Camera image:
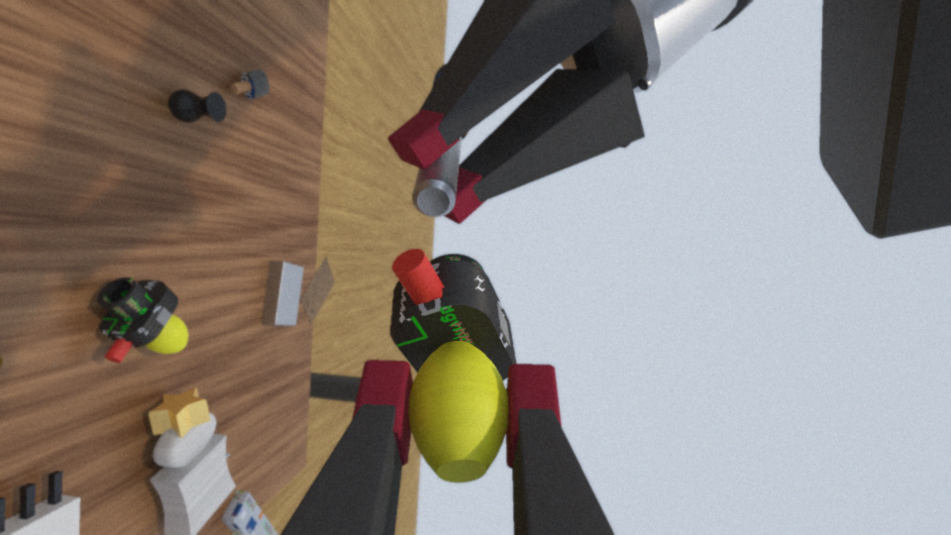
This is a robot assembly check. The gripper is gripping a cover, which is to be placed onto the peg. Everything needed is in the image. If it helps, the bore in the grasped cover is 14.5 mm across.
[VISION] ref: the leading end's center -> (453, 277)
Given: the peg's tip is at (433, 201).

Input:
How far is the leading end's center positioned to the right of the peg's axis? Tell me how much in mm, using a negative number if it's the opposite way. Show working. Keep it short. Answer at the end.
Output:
Leading end at (453, 277), peg at (433, 201)
Gap along the axis ≈ 19.5 mm
Pushed straight on, it lands at (456, 239)
Its miss has a component of 27.7 px to the right
Scale that way ≈ 3.19 px/mm
Offset = 27.7 / 3.19 = 8.7 mm
So: 8.7

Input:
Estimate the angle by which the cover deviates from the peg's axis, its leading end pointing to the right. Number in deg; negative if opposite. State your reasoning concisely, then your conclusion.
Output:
Leading end at (453, 277)
50 mm back along its center line: (460, 439)
If it were straight, that would be at (439, 434)
The difference has a component of 21.8 px to the right
At about 4.84 px/mm, that's 21.8 / 4.84 = 4.5 mm
Its tail end leans asin(4.5 / 50) = 5° that way, so its leading end points to the left
So: -5

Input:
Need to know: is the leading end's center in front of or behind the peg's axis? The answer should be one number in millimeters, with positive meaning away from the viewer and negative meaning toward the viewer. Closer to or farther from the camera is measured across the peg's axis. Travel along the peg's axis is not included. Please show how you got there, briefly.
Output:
Leading end at (453, 277), peg at (433, 201)
Gap along the axis ≈ 19.5 mm
Pushed straight on, it lands at (456, 239)
Its miss has a component of 33.8 px away from the viewer
Scale that way ≈ 2.68 px/mm
Offset = 33.8 / 2.68 = 12.6 mm
So: 12.6

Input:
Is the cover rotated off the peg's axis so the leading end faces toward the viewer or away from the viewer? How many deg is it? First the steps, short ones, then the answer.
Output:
If it were straight, the cover would be seen about 40° from end-on
It's seen about 42° from end-on
Its tail end leans 42 - 40 = 2° away from the viewer, so its leading end points toward the viewer
So: 2° toward

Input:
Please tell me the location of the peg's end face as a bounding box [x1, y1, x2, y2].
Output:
[416, 187, 449, 215]

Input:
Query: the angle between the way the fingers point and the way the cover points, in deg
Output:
7
